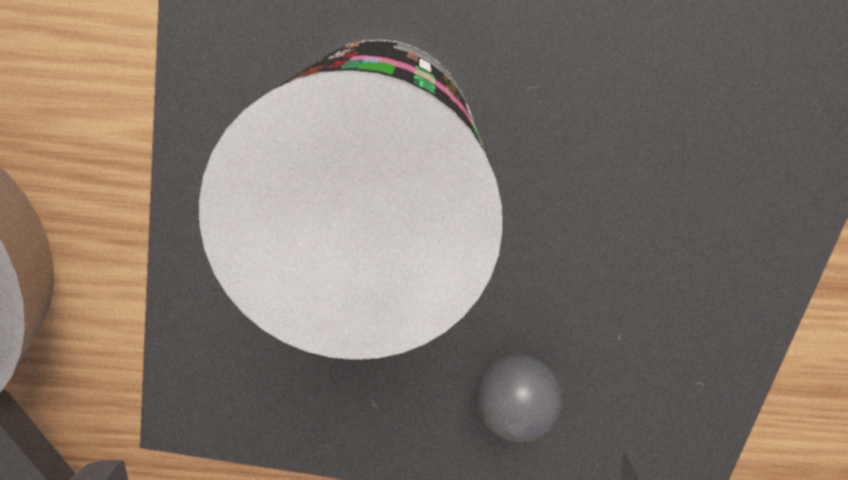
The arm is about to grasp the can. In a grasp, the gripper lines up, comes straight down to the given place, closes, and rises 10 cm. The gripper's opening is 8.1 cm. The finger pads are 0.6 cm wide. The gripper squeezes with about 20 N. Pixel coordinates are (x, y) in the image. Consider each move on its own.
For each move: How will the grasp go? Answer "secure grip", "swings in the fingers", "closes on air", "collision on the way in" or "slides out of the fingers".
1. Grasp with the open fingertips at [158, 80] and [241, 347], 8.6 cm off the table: closes on air
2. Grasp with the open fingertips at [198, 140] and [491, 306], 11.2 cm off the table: closes on air
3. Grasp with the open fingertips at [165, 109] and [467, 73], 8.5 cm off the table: slides out of the fingers
